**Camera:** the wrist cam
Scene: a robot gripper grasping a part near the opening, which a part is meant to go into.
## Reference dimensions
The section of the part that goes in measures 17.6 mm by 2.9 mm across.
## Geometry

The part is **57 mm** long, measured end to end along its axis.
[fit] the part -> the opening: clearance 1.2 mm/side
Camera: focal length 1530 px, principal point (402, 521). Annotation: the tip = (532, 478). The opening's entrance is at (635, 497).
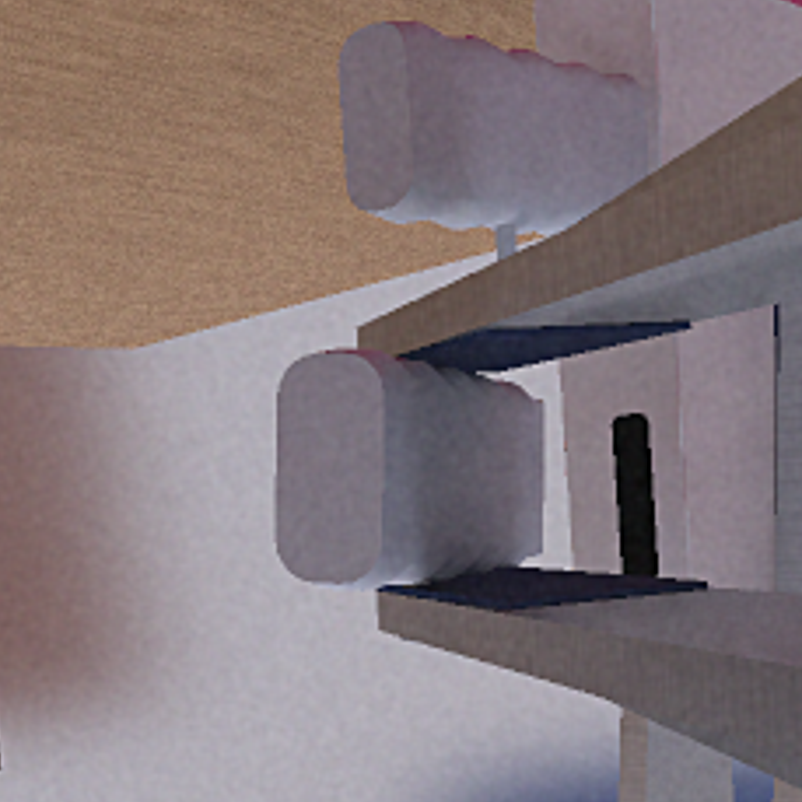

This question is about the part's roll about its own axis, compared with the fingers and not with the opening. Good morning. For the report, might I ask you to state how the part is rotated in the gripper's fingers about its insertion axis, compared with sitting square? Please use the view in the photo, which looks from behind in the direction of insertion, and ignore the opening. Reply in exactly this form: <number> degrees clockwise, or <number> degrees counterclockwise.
4 degrees clockwise

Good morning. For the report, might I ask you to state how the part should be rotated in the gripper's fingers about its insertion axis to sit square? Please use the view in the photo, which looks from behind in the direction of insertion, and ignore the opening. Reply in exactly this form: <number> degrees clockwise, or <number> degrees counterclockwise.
4 degrees counterclockwise

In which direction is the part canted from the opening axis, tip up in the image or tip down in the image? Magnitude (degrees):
Down, 2 degrees

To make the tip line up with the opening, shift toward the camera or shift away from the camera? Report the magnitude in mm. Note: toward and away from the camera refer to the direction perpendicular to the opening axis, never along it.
Toward, 3.2 mm

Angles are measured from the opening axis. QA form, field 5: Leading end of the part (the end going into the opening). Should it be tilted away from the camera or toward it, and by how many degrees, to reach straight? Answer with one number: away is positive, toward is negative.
-22°

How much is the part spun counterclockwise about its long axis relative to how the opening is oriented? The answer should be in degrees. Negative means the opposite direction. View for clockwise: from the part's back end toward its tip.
-4
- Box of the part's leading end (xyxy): [520, 404, 545, 551]
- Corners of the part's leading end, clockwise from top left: (522, 404), (545, 404), (543, 551), (520, 551)
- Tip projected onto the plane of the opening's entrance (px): (610, 471)
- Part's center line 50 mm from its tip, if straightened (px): (191, 505)
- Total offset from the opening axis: 4.7 mm
